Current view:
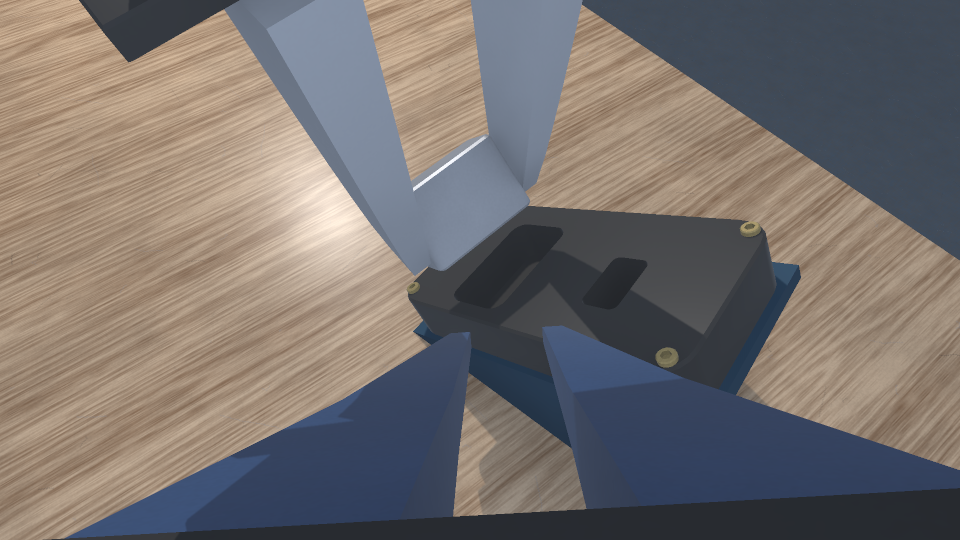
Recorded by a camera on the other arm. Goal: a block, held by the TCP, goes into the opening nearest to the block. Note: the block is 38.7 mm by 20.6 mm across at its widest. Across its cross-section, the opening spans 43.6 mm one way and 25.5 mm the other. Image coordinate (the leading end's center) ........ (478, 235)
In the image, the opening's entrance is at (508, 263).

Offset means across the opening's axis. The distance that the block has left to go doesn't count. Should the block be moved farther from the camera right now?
Yes
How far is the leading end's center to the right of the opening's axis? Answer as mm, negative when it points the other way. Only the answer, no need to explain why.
-4.6
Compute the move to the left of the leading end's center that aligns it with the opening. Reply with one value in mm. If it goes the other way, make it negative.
-4.6
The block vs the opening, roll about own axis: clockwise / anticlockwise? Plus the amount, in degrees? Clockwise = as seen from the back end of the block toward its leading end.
clockwise, 14.8 deg
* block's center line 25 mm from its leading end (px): (436, 173)
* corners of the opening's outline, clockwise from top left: (518, 223), (568, 228), (496, 311), (448, 298)
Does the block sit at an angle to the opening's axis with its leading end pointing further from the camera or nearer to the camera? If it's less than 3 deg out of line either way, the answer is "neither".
nearer
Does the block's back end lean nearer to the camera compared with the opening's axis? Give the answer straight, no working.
no
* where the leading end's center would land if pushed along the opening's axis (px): (501, 277)
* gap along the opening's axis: 19.4 mm
